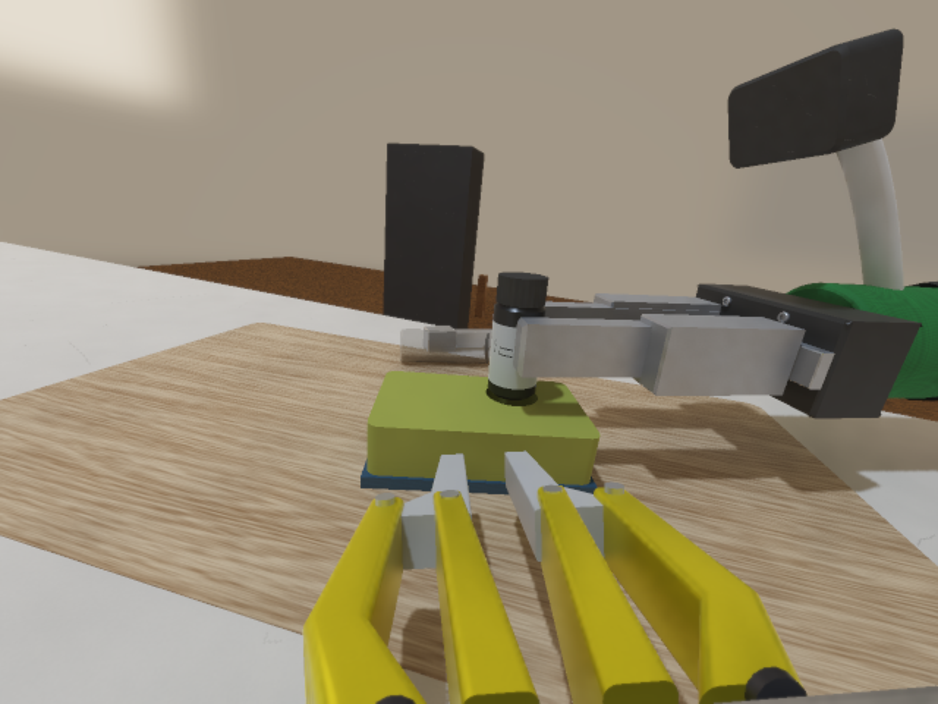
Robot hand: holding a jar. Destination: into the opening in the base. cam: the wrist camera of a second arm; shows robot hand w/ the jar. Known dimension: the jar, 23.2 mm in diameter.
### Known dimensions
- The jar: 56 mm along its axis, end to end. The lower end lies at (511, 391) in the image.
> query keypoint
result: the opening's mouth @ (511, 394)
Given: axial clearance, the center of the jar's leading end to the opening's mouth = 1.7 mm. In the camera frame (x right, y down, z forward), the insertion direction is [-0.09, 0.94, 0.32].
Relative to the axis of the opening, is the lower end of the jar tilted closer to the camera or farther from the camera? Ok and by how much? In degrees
1° farther
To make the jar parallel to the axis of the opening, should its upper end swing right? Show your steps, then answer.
Lower end at (511, 391)
50 mm back along its center line: (521, 288)
If it were straight, that would be at (525, 289)
The difference has a component of 3.5 px left
At about 2.27 px/mm, that's 3.5 / 2.27 = 1.5 mm
Its upper end leans asin(1.5 / 50) = 2° that way, so its lower end points right
Final answer: Yes
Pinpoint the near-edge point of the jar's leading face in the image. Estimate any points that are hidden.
(509, 400)
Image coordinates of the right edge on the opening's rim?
(537, 398)
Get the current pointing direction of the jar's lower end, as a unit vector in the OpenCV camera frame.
[-0.06, 0.94, 0.33]
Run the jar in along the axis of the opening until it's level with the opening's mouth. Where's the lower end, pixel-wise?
(510, 394)
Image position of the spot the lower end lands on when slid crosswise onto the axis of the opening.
(512, 391)
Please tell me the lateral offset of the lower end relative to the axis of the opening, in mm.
0.9
